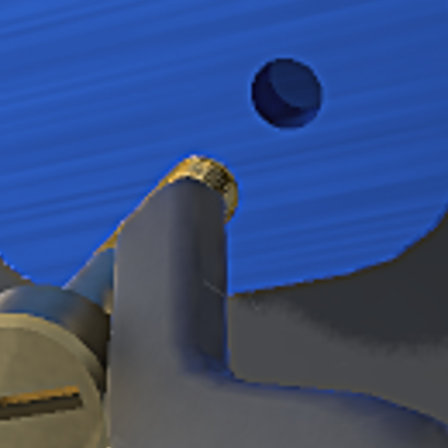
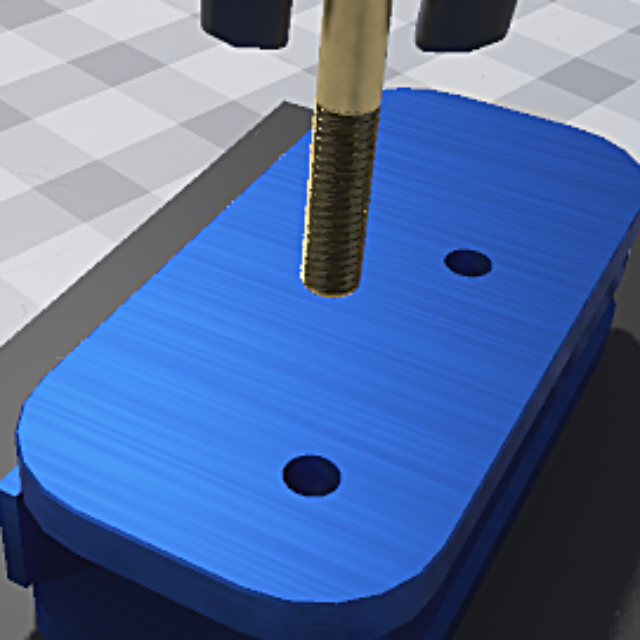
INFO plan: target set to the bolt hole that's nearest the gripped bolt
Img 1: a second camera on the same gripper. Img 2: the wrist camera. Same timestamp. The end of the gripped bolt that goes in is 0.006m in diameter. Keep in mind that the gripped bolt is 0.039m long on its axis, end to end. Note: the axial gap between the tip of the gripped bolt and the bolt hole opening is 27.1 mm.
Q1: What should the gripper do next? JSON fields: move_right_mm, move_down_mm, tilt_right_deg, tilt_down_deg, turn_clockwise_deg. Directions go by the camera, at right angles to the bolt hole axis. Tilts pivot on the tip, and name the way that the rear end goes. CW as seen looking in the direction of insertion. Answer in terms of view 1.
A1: {"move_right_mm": 0.0, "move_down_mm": 0.0, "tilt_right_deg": 0, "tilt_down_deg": 0, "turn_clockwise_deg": 0}
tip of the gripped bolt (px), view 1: (204, 191)
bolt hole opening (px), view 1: (286, 94)
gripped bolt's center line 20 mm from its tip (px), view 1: (122, 286)
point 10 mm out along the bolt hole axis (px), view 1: (259, 126)
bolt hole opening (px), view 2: (311, 475)
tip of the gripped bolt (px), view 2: (330, 281)
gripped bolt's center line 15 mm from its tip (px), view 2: (343, 148)
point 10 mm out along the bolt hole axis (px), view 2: (318, 409)
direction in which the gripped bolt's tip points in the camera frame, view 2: [-0.03, 0.77, 0.63]
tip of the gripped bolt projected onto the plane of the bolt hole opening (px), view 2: (311, 475)
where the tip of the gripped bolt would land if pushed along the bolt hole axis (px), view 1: (286, 94)
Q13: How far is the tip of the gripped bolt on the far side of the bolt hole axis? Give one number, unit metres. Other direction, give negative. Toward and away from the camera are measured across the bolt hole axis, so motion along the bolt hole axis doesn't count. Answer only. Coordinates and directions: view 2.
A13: 0.000
